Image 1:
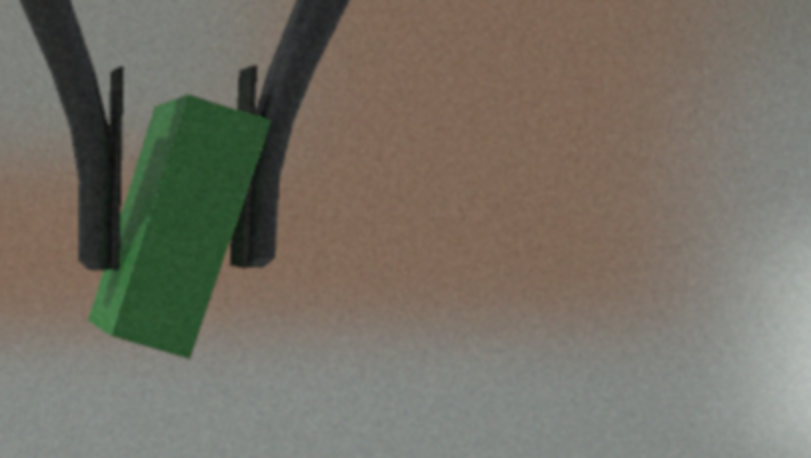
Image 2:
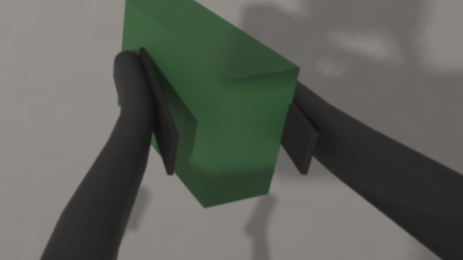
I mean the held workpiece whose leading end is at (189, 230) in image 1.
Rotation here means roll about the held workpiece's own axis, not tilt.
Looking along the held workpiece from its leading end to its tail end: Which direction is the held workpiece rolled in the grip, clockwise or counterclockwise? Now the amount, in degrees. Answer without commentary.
clockwise, 17 degrees
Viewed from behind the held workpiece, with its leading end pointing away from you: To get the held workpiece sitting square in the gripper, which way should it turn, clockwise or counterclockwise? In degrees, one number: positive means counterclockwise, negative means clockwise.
-17
